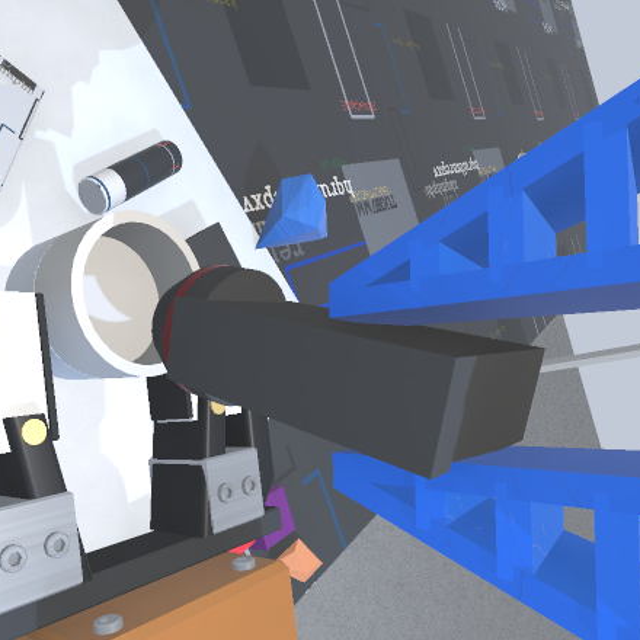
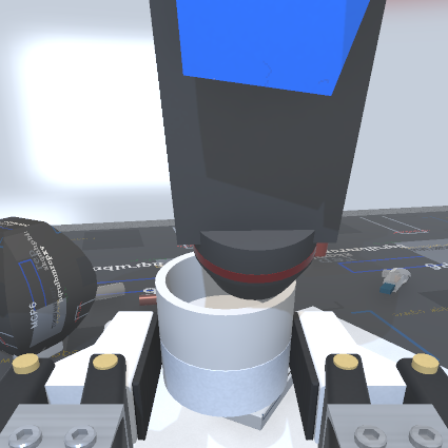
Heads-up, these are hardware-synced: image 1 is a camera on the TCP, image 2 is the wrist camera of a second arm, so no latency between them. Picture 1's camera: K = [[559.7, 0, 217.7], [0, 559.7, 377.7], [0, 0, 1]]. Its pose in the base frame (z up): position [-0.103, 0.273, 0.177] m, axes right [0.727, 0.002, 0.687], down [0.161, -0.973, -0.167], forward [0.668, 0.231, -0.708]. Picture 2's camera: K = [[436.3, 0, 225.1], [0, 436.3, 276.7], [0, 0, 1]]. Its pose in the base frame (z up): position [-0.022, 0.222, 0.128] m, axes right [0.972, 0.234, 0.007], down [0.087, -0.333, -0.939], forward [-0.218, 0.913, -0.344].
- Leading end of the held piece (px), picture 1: [186, 324]
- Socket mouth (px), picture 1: [145, 294]
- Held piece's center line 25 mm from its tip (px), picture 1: [283, 349]
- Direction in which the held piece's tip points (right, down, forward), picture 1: [-0.68, -0.24, 0.69]
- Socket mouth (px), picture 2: [225, 276]
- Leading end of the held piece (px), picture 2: [252, 271]
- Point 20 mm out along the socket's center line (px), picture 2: [225, 192]
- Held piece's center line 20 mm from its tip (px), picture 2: [256, 190]
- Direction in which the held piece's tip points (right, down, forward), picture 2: [0.01, 0.73, 0.69]
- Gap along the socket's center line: 4.7 mm
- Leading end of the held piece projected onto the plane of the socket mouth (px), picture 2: [252, 290]
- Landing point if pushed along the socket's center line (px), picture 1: [170, 326]

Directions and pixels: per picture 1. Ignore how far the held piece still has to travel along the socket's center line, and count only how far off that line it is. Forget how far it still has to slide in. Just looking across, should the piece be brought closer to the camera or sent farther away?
closer

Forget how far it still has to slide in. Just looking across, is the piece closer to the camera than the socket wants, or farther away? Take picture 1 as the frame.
farther away

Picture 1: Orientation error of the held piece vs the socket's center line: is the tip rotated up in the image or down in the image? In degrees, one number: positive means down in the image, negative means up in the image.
-15

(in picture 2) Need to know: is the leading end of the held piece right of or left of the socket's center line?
Right

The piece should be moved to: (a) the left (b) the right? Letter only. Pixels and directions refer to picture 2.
a
